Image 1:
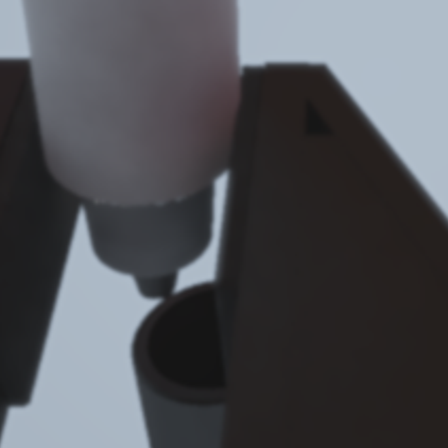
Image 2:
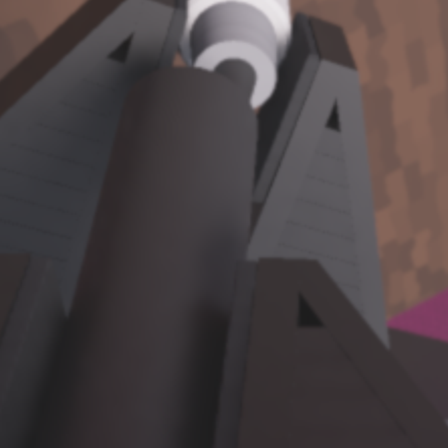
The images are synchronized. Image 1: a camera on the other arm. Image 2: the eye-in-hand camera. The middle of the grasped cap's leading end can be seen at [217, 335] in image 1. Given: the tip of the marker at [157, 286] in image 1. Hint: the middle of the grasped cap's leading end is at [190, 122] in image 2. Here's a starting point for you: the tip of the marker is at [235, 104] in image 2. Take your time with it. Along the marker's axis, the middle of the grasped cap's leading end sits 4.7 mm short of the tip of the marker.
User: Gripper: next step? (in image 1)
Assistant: Tilt the grasped cap's rear end 4° left and 2° away from the camera, pivoting on its leading end. Move the grasped cap 0.0046 m left and 0.0017 m away from the camera. Then push it straight on.
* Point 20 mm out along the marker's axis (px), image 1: [170, 444]
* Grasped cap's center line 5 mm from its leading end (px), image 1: [223, 377]
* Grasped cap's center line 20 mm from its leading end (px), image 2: [169, 247]
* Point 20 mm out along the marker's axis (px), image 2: [238, 221]
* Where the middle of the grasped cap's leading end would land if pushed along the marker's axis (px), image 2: [191, 97]
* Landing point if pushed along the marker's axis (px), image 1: [215, 294]
